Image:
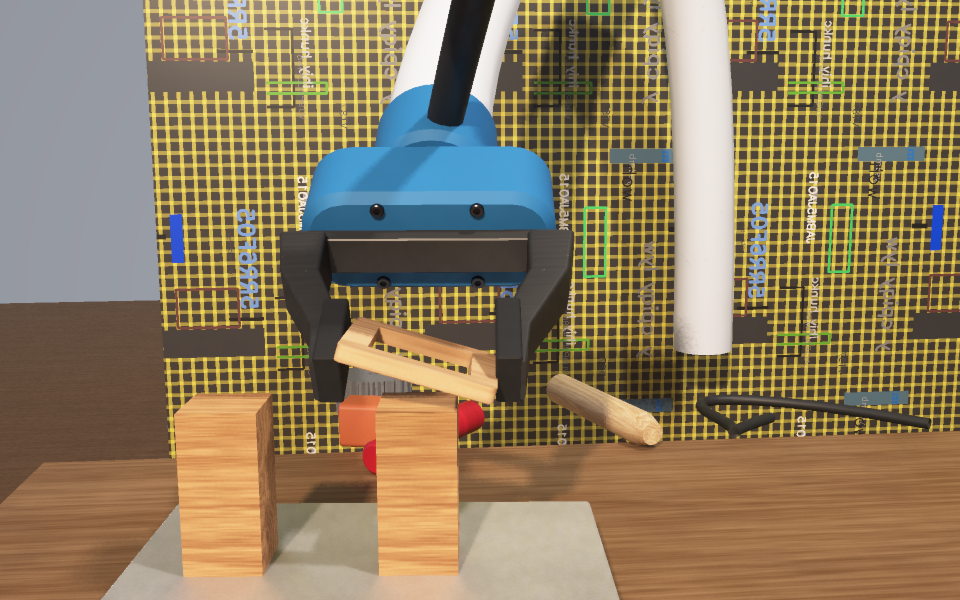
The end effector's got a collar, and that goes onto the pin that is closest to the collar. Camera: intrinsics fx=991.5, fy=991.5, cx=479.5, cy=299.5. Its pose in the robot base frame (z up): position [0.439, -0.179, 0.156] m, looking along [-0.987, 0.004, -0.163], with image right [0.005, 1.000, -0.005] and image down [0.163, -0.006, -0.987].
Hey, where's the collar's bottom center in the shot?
(418, 365)
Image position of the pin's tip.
(418, 402)
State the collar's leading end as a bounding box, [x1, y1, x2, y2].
[332, 330, 492, 406]
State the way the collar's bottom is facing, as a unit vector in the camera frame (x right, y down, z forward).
[-0.28, 0.95, 0.15]
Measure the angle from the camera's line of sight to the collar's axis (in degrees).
77°
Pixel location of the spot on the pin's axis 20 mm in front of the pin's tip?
(417, 338)
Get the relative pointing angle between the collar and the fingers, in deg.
61°
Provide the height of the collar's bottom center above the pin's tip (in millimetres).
11.2 mm
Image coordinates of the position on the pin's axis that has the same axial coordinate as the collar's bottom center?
(417, 366)
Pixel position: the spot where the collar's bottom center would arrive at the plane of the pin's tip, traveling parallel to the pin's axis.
(419, 400)
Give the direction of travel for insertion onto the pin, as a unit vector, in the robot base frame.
[0.00, 0.00, -1.00]
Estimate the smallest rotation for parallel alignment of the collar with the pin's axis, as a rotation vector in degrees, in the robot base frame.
[16, 0, 0]
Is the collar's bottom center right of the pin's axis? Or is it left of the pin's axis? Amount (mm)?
right, 0.3 mm
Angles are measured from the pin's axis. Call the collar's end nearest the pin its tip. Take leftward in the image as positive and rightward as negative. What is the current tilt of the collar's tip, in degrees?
16°
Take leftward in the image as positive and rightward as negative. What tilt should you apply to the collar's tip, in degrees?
-16°
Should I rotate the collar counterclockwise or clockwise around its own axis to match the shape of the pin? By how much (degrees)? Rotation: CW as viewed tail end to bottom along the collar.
counterclockwise, 1°
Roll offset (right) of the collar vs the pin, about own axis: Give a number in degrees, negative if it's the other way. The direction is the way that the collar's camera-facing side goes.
-1
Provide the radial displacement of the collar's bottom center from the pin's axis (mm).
1.5 mm
